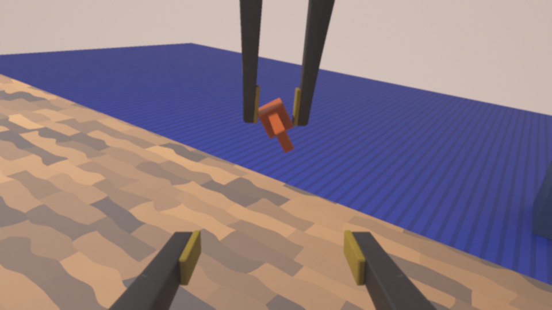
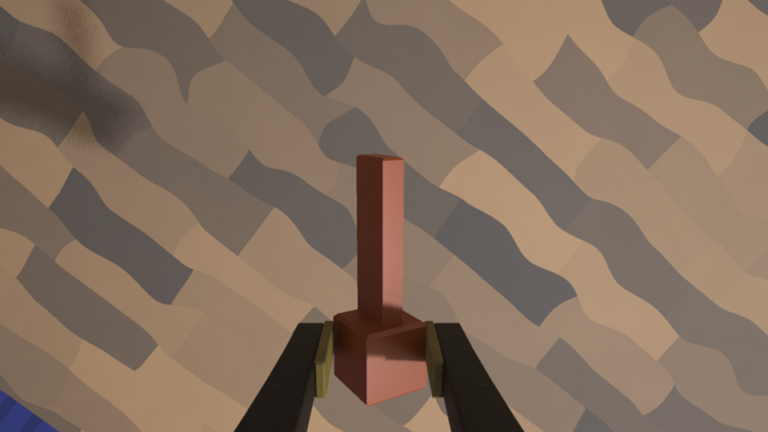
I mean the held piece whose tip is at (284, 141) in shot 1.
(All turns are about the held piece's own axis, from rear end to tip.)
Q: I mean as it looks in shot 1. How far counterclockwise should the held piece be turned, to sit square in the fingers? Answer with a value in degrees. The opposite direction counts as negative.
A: -31
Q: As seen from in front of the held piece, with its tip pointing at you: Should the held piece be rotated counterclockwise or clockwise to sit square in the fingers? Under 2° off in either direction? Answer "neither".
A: clockwise
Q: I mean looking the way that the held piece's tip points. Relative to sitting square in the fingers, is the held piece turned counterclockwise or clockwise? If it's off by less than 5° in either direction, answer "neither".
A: clockwise
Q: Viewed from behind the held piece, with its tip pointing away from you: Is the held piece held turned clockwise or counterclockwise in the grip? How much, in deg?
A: clockwise, 31°
